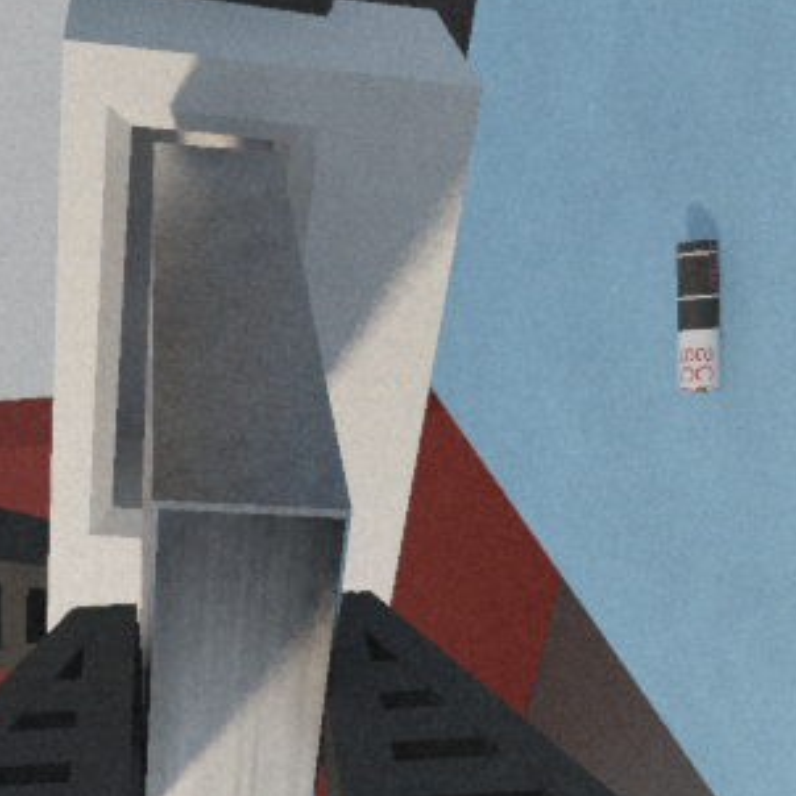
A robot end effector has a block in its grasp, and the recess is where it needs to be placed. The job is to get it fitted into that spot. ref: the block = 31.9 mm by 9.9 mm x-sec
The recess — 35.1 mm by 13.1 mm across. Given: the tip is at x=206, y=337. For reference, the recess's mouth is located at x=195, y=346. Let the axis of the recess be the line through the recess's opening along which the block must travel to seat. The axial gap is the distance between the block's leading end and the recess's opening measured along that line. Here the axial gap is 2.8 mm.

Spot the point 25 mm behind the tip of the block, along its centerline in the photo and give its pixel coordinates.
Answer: x=214, y=475
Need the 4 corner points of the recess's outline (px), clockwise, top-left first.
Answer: x=131, y=132, x=292, y=149, x=250, y=527, x=111, y=517
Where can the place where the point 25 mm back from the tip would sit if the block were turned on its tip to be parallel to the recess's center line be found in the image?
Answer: x=215, y=475
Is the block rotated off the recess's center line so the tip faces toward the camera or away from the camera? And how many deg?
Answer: 0.0°
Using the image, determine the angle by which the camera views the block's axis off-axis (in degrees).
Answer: 22.8
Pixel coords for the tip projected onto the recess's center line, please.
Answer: x=196, y=359
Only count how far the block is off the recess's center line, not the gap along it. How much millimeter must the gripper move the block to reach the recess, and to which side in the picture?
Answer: 1 mm to the left
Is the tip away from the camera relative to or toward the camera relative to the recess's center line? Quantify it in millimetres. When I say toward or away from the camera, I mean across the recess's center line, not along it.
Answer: 2 mm toward
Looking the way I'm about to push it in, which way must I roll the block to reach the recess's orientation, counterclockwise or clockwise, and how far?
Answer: Clockwise, 1.6°.
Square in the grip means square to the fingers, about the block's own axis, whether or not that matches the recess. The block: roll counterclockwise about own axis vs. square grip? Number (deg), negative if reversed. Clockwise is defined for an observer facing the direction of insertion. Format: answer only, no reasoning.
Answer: -6.5
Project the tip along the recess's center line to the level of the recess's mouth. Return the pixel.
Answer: x=205, y=324
